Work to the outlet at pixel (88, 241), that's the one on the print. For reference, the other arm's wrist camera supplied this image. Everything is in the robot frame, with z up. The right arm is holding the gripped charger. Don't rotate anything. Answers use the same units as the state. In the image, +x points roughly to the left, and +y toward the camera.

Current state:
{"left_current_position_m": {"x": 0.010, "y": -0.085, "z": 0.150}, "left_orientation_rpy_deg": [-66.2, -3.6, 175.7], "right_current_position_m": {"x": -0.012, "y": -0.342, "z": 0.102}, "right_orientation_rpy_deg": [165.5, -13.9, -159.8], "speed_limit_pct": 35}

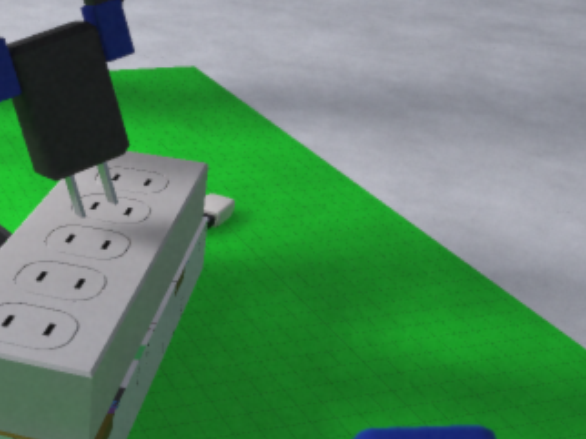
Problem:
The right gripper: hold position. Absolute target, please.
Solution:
{"x": -0.012, "y": -0.342, "z": 0.102}
